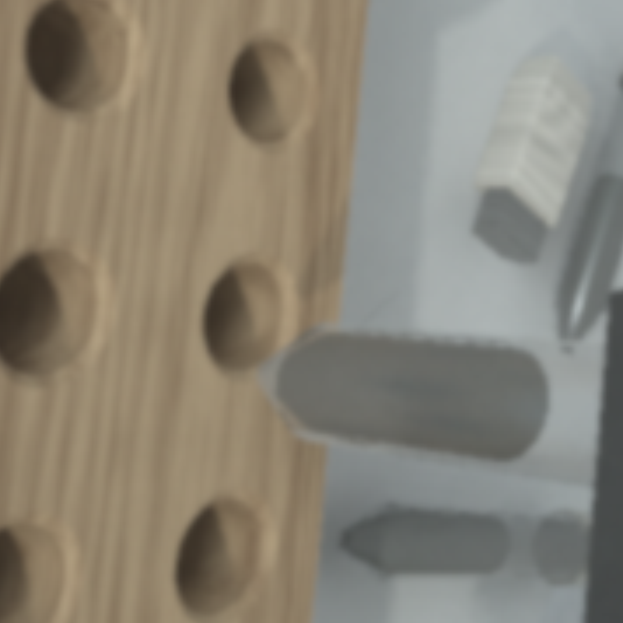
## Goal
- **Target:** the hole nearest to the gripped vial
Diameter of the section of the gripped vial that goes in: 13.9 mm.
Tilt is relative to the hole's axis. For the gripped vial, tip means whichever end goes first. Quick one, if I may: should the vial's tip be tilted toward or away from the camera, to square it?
Toward
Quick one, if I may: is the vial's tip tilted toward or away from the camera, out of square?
Away
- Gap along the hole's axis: 11 mm
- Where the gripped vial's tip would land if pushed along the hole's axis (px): (207, 370)
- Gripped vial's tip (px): (268, 374)
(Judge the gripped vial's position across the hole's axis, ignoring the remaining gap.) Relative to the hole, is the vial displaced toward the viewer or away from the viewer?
Toward the viewer
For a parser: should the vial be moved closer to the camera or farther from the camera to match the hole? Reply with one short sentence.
It should be moved farther from the camera.
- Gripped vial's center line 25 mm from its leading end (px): (390, 389)
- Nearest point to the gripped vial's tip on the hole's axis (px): (312, 319)
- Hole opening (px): (252, 316)
